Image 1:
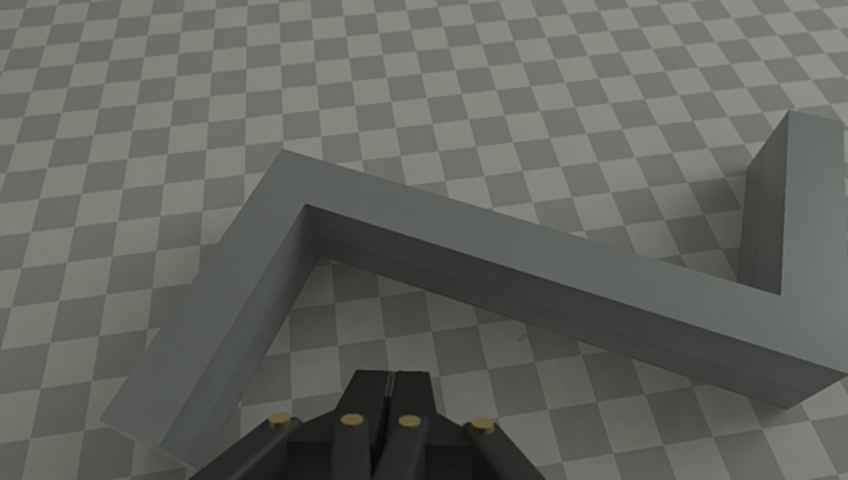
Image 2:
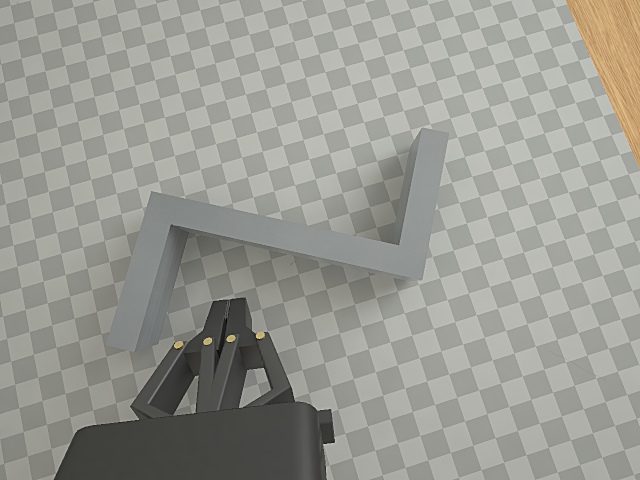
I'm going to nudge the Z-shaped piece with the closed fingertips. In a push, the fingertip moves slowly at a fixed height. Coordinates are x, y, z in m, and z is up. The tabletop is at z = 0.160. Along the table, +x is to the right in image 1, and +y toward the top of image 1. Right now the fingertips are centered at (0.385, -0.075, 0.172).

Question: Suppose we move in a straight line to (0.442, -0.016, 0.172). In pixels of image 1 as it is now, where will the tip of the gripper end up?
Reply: (575, 224)

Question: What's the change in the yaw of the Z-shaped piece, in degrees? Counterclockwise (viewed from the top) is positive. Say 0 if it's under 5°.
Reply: 0

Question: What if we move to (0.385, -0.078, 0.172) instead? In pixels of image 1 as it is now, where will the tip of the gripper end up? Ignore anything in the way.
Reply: (391, 416)
